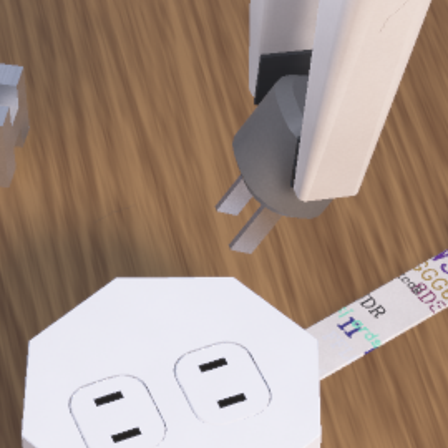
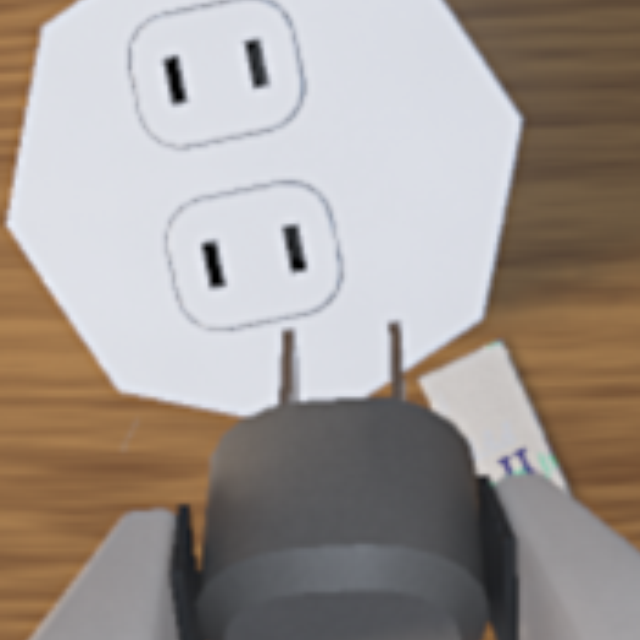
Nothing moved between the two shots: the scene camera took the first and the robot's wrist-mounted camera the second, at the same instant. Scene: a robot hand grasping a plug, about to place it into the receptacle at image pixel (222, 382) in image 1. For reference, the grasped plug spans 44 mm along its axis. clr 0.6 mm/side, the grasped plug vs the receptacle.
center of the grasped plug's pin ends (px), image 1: (232,231)
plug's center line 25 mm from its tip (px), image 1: (286,164)
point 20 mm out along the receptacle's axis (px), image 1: (221,331)
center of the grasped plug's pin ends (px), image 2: (343,342)
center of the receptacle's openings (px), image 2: (253,256)
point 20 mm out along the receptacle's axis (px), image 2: (246,273)
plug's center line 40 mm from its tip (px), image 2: (342,615)
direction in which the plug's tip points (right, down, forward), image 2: [0.04, -0.55, 0.84]
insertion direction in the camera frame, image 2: [0.04, -0.01, 1.00]
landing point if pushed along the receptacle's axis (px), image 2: (339,291)
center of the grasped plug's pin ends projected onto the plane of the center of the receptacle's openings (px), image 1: (233,341)
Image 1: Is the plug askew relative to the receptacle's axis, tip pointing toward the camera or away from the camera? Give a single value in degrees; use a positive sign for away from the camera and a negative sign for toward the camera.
-6
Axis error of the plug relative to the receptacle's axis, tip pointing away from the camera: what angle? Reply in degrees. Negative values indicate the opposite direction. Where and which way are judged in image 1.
-6
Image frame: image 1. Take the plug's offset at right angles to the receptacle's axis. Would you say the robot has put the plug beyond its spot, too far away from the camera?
Yes
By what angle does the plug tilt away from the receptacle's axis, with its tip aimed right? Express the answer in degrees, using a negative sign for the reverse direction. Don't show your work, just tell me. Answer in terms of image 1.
-32
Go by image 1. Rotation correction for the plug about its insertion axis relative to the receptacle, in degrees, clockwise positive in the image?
-6
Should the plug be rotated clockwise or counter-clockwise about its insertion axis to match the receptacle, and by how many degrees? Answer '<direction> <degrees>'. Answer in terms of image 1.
counter-clockwise 6
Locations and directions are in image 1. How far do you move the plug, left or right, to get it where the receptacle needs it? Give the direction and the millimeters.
2.9 mm left
